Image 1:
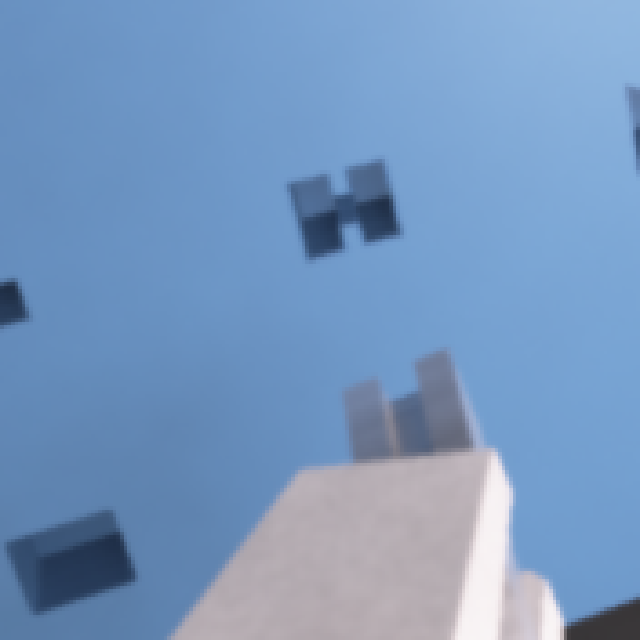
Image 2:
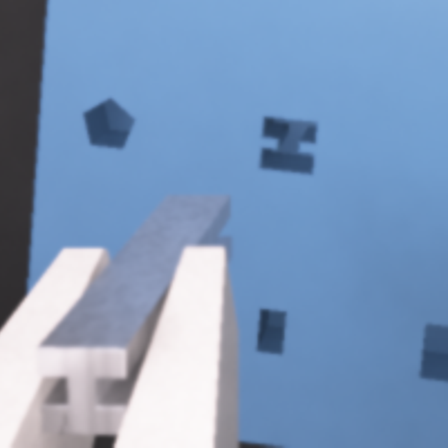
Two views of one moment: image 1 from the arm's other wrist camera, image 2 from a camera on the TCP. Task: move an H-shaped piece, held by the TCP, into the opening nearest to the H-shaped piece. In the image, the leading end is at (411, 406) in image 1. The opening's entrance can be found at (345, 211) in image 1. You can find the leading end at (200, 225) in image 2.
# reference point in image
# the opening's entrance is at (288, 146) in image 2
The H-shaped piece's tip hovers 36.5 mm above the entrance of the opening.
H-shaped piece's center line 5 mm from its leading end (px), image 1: (420, 449)
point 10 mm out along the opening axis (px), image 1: (355, 266)
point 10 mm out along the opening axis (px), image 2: (274, 168)
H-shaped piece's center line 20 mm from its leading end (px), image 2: (141, 308)
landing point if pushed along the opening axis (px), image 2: (267, 130)
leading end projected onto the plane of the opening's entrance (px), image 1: (361, 173)

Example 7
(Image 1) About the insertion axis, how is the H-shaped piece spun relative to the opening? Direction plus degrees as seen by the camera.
CCW 6°

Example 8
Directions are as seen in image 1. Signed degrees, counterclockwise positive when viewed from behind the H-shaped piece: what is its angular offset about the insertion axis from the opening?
+6

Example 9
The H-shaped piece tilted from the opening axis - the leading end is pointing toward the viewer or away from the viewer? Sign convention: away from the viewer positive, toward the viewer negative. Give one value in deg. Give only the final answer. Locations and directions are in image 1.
0

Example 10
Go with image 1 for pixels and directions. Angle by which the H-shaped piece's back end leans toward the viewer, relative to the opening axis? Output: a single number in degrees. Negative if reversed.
0

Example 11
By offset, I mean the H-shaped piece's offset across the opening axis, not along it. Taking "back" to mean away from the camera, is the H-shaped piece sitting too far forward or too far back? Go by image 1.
too far forward

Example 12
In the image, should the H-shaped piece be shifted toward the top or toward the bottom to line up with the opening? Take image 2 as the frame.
Toward the bottom
